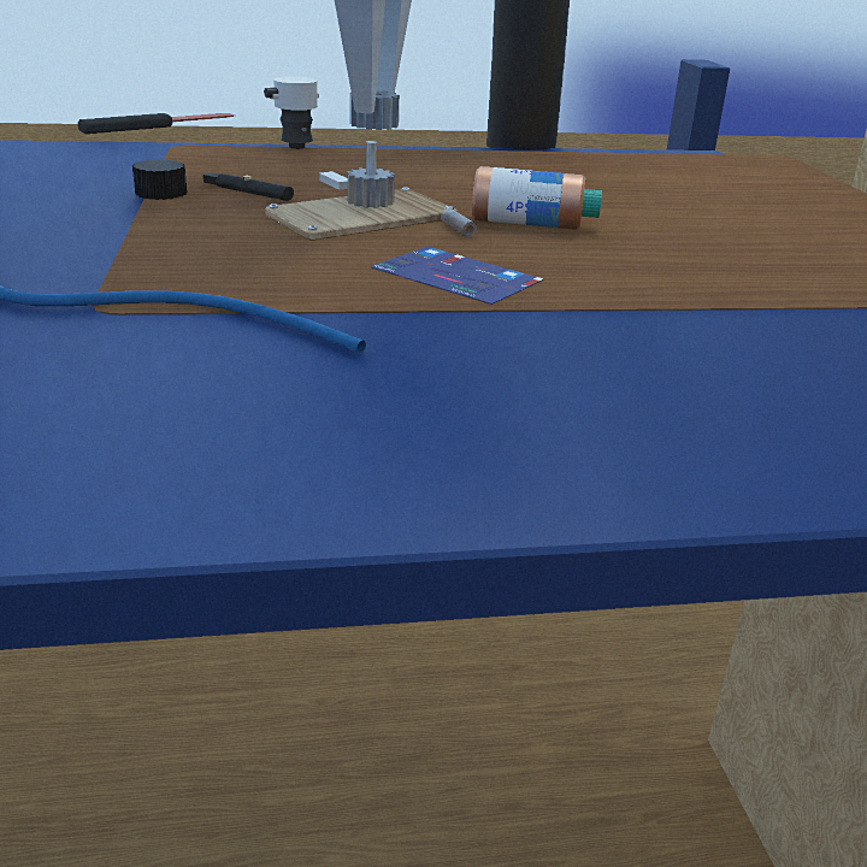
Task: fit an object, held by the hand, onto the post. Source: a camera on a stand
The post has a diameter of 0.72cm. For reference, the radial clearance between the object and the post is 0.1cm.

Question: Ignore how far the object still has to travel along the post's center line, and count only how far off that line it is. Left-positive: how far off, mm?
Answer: -2 mm
